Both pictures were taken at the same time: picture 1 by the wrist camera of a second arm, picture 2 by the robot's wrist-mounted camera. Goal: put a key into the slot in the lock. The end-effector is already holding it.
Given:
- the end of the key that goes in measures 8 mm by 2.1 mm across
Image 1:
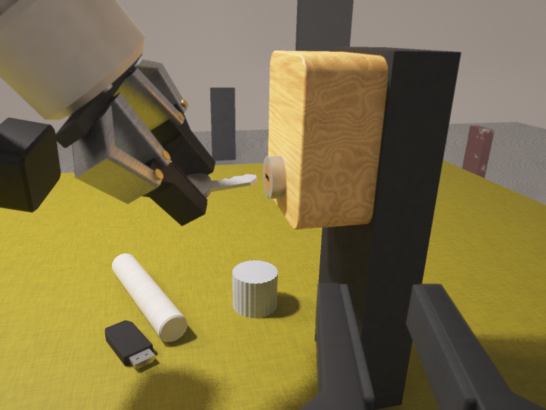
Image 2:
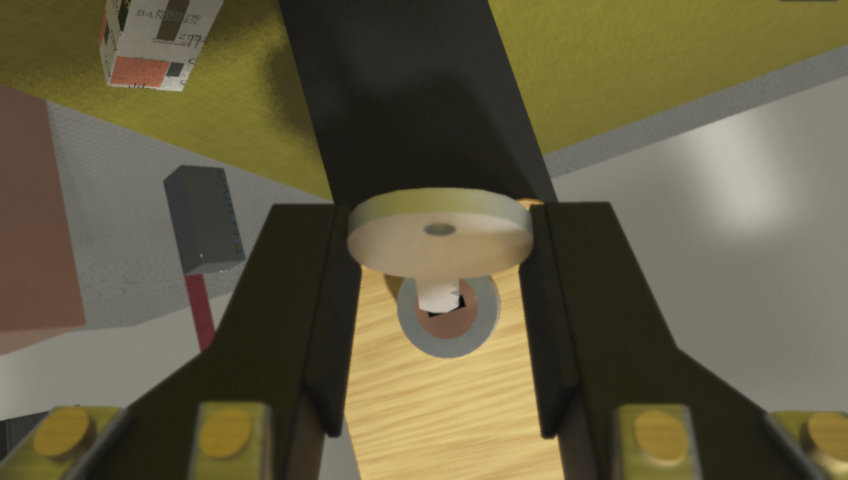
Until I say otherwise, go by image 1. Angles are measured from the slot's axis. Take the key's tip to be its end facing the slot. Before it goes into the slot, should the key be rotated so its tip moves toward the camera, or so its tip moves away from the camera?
It should be rotated so its tip moves away from the camera.
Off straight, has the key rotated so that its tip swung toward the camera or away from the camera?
Toward the camera
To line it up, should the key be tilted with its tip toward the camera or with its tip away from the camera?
Tilt it 20° with its tip away from the camera.
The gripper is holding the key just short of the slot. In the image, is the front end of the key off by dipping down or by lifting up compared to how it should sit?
up
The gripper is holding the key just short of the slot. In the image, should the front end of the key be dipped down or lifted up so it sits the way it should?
down
